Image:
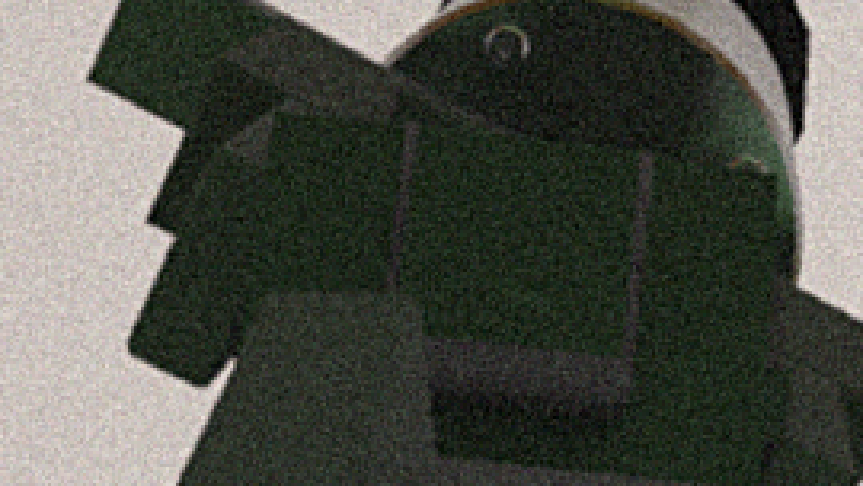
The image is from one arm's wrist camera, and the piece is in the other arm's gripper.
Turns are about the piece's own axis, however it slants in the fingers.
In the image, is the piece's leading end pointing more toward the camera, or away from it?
toward
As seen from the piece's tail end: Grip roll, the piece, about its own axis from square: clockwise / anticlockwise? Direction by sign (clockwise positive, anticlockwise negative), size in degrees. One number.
19
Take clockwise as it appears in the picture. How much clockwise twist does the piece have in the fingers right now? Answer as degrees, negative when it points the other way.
-19
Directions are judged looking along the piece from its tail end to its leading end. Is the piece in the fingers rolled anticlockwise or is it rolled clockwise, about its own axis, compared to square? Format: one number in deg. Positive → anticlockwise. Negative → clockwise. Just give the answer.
-19
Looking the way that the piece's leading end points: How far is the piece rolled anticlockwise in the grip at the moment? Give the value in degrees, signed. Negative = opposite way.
-19
